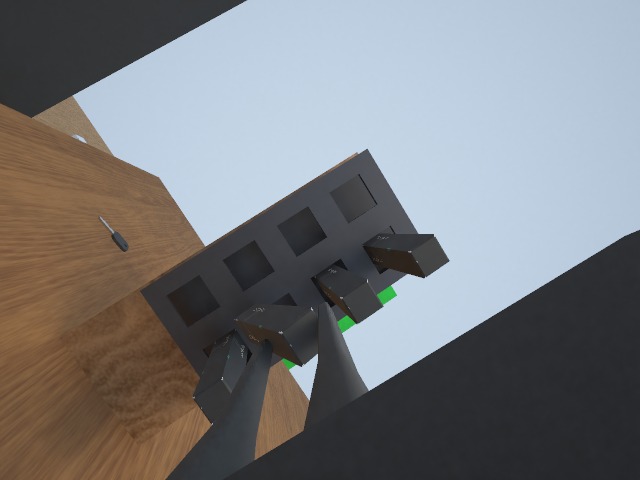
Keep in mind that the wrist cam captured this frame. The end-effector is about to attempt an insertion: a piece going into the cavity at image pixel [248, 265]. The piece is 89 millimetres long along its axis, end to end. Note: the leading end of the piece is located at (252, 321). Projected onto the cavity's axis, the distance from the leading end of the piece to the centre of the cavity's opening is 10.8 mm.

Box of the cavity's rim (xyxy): [222, 239, 274, 291]
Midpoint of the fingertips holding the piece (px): (295, 327)
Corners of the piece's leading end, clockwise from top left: (235, 319), (255, 305), (267, 324), (248, 338)
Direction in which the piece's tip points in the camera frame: [-0.38, 0.14, 0.91]
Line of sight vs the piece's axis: 13 degrees
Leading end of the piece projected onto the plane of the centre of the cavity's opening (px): (252, 317)

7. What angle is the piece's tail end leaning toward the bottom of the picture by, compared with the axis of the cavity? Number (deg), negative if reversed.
-9

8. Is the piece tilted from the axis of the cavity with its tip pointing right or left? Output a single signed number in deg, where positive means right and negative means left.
-14

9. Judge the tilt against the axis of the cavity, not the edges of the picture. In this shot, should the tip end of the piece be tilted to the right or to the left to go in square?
It should be tilted to the right.

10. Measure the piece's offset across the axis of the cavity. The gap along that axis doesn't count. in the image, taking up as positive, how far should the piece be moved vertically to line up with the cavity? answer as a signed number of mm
+30.7 mm

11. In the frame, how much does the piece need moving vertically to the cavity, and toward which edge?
30.7 mm, toward the top edge
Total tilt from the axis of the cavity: 16 degrees
